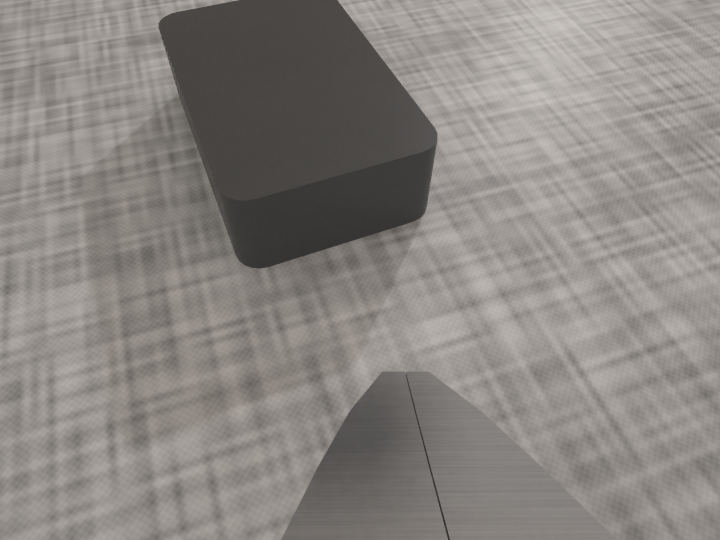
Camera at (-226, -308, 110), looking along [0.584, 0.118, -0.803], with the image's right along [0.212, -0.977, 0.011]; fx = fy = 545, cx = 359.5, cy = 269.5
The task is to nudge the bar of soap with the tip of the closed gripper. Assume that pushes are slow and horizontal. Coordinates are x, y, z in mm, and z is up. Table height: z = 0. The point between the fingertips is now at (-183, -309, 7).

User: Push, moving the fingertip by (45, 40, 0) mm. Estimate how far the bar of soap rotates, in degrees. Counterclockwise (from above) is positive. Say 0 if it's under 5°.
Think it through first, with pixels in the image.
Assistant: The push goes from (403, 409) to (275, 210).
In the image, it goes mostly up.
The center of mass is at (288, 111). Projected to the push's height, it's at (290, 124).
The push's line passes left of the center of mass.
Pushing up, left of the center of mass, turns it clockwise.
Answer: -8

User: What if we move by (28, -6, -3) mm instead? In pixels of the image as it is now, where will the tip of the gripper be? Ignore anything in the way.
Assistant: (449, 306)

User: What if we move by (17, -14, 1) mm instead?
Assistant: (483, 343)

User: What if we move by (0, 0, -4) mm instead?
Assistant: (401, 416)
